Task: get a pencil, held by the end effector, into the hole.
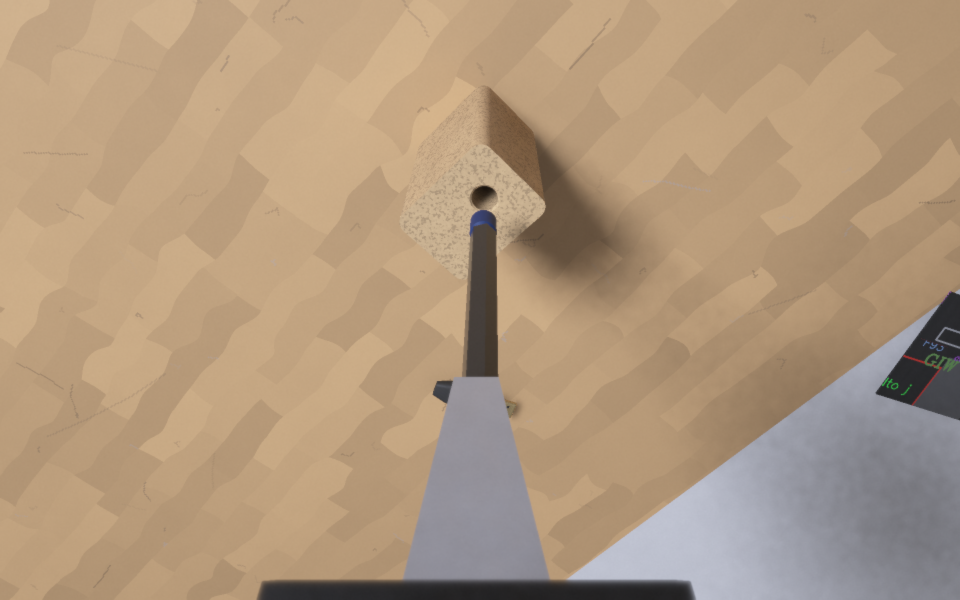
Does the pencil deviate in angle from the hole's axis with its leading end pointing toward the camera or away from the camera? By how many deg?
0°
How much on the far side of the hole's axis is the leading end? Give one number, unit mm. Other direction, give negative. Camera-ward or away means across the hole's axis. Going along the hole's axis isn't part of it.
0.0
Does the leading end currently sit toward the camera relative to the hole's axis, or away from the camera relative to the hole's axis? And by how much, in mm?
0.0 mm
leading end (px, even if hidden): [483, 220]
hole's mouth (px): [484, 199]
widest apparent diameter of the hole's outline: 26 px
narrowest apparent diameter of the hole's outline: 24 px
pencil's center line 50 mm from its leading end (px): [481, 313]
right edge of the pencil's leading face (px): [492, 220]
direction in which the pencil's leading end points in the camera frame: [0.02, -0.48, 0.88]
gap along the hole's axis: 15.7 mm
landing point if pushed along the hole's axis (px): [484, 198]
